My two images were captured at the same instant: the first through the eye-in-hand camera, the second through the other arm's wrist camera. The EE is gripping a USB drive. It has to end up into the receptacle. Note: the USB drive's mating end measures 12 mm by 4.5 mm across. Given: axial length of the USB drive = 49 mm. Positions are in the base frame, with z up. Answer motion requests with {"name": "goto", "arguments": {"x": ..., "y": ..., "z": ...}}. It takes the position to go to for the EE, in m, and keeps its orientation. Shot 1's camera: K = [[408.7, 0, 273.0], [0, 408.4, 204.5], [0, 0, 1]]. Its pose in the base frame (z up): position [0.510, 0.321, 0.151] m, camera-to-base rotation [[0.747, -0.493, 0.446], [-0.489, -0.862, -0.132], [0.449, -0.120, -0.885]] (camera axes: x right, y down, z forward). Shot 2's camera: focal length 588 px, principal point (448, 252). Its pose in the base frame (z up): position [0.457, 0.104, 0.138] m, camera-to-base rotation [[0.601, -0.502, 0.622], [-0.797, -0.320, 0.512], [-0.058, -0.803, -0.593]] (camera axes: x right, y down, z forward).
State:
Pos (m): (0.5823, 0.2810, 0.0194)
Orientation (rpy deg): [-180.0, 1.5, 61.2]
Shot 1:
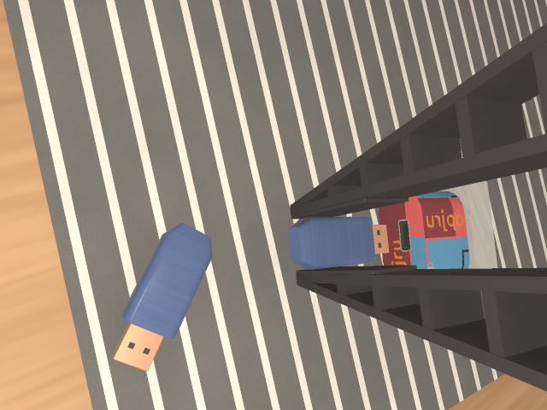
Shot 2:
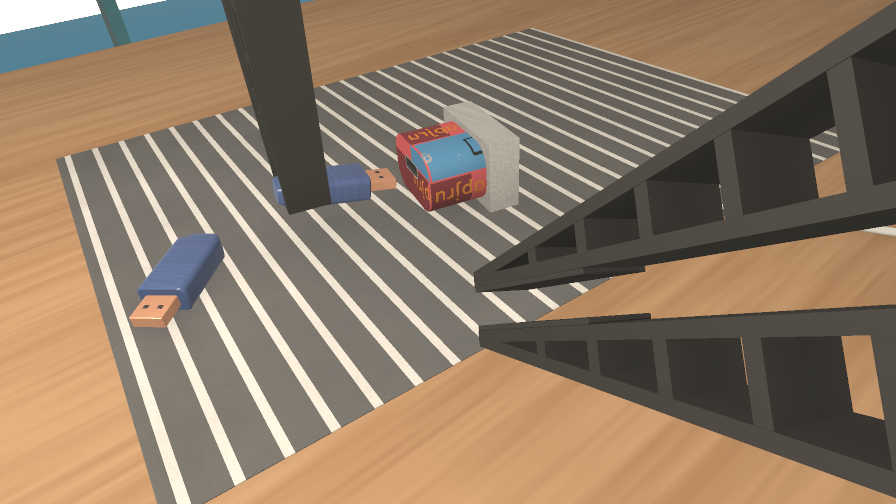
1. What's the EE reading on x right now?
0.5823
